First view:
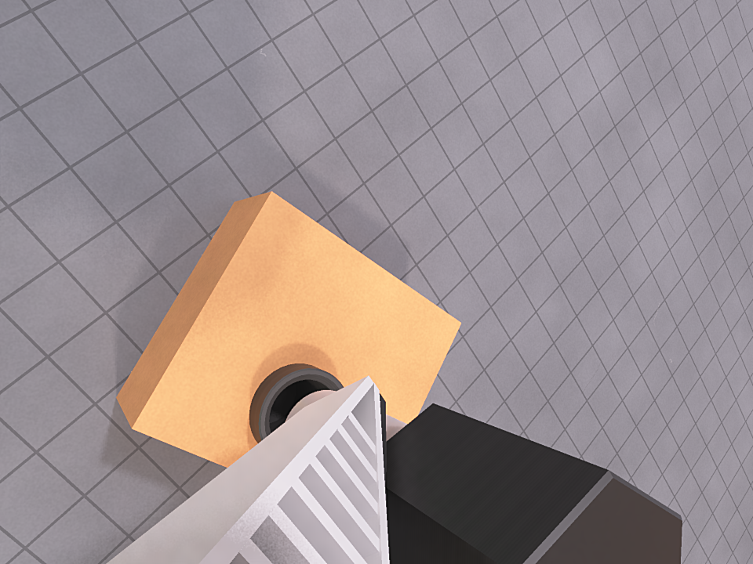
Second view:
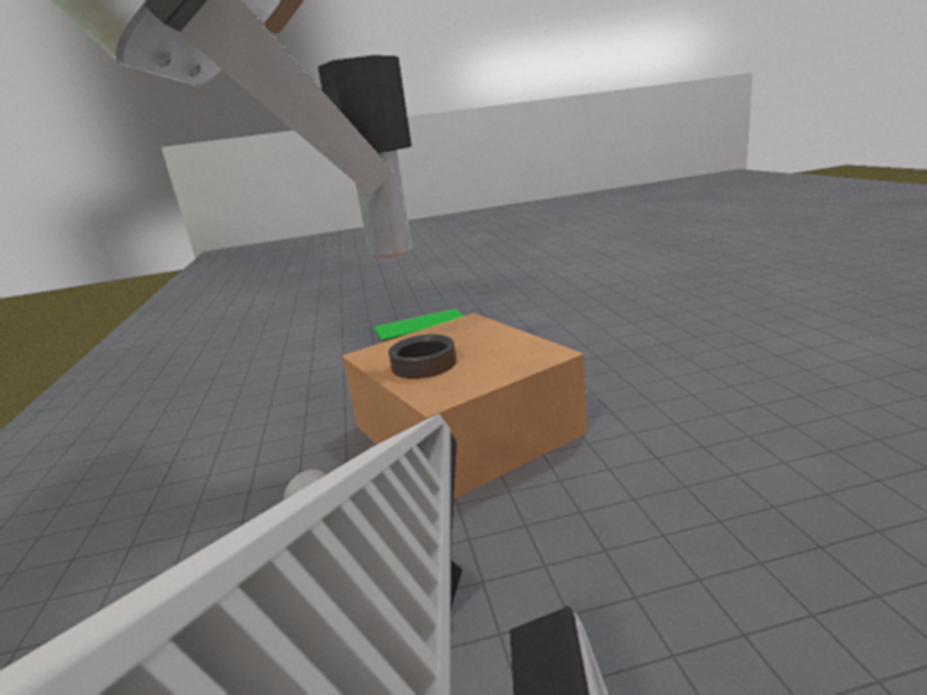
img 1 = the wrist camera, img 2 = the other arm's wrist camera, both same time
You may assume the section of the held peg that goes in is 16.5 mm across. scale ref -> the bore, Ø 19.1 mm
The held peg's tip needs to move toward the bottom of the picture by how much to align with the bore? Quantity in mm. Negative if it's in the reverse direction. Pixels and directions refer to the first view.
7.6
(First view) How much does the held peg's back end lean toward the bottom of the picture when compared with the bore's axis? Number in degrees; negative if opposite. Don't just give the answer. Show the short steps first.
Tip at (319, 430)
50 mm back along its center line: (496, 543)
If it were straight, that would be at (496, 543)
The difference has a component of 0.0 px toward the top of the picture
At about 8.23 px/mm, that's 0.0 / 8.23 = 0.0 mm
Its back end leans asin(0.0 / 50) = 0° that way
Answer: 0
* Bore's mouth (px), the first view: (307, 417)
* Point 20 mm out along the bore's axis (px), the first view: (342, 439)
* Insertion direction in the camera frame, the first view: [-0.50, -0.04, 0.86]
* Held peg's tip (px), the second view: (391, 253)
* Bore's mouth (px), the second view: (421, 345)
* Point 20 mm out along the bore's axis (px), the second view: (413, 295)
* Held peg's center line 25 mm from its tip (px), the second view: (379, 185)
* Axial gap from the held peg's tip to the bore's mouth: 33.8 mm
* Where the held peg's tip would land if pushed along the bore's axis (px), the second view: (405, 336)
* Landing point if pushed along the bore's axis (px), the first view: (262, 394)
